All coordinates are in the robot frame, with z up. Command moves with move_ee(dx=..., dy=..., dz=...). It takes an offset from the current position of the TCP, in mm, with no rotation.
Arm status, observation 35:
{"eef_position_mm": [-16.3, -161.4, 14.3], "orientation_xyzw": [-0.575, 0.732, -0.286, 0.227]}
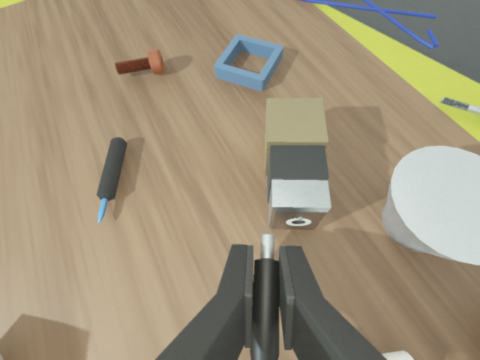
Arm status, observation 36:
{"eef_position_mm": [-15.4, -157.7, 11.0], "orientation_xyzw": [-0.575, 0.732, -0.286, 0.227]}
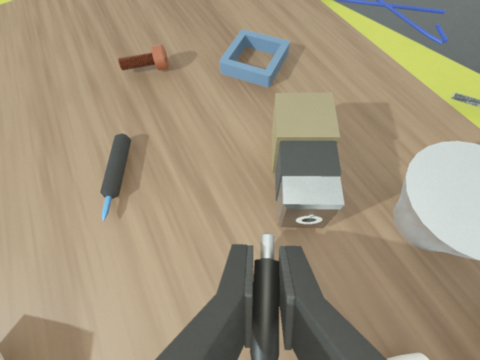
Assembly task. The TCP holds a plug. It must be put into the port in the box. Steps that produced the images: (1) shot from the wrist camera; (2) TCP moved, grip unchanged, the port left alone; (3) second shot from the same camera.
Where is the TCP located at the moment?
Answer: [-15.4, -157.7, 11.0]
